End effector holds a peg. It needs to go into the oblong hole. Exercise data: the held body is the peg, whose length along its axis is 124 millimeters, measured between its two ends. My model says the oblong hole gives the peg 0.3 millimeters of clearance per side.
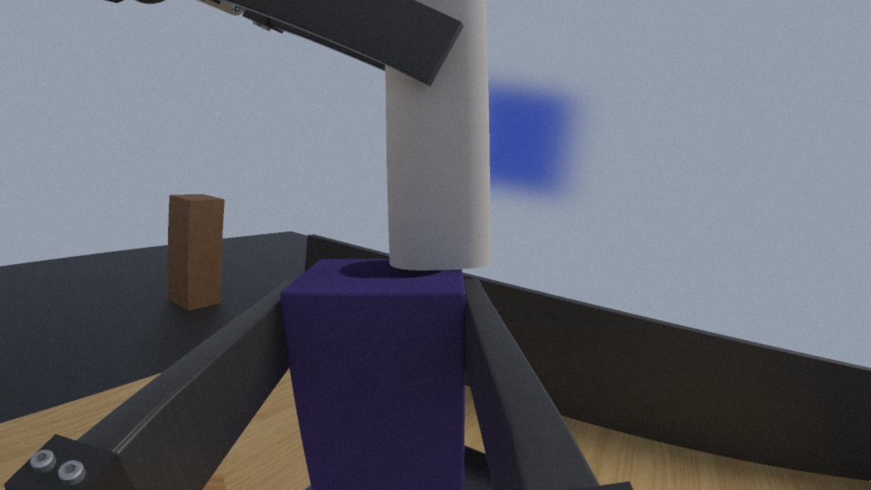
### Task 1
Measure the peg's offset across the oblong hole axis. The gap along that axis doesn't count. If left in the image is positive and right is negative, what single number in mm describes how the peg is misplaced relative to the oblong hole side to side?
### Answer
-17.8 mm
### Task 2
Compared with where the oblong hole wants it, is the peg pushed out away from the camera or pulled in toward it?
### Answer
Pushed out
